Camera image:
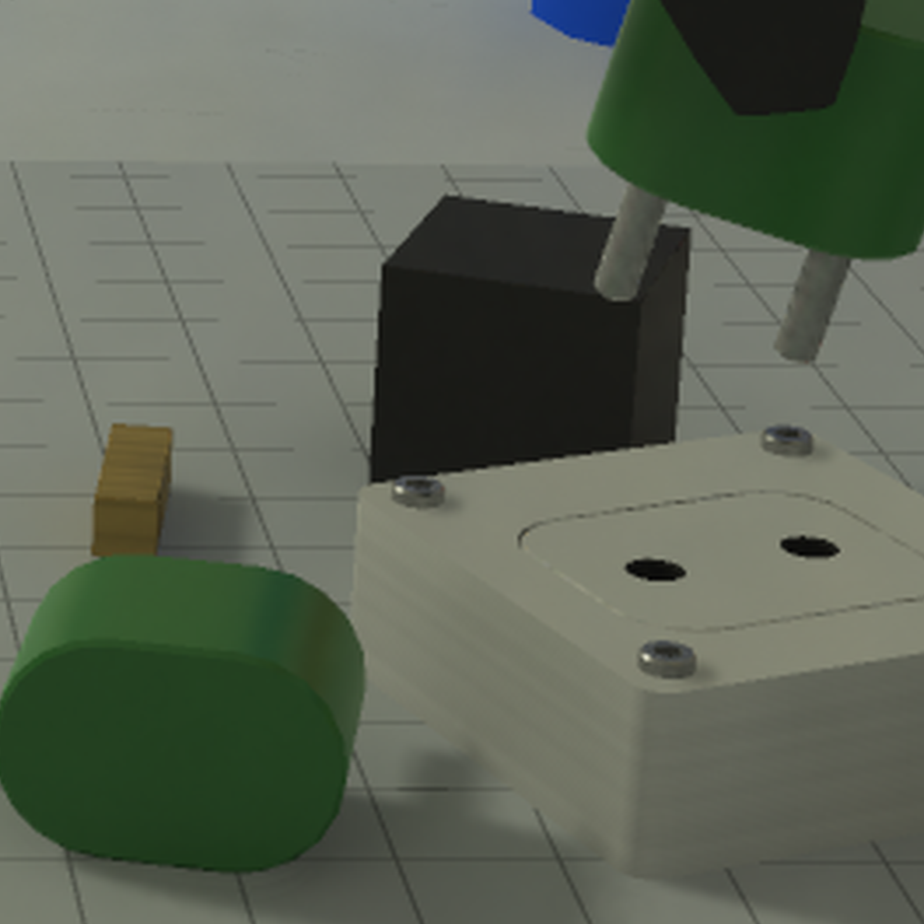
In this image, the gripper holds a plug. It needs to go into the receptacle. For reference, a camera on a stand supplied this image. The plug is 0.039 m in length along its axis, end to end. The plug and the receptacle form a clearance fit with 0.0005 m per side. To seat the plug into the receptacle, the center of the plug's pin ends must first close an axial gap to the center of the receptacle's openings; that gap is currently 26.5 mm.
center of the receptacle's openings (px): x=732, y=558
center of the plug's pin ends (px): x=702, y=324
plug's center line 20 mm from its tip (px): x=765, y=149
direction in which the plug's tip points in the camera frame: [-0.23, 0.90, 0.36]
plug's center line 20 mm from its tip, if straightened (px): x=718, y=136
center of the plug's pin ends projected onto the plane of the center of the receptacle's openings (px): x=683, y=566
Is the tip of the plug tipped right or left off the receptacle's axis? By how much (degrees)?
left, 14°
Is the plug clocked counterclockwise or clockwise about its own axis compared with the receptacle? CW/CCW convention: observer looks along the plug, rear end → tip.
clockwise
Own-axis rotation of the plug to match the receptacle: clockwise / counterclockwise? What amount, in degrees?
counterclockwise, 38°
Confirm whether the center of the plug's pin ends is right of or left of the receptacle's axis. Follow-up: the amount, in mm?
left, 4.9 mm
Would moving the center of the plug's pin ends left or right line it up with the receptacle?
right
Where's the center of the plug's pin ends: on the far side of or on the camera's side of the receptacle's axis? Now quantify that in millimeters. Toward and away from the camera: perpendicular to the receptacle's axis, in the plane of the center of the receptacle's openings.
camera's side, 3.8 mm
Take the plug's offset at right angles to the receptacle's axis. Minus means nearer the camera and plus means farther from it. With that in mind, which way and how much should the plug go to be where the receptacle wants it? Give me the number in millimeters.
+3.8 mm
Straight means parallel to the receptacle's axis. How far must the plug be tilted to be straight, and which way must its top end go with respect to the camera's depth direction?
3 degrees, top end away from the camera
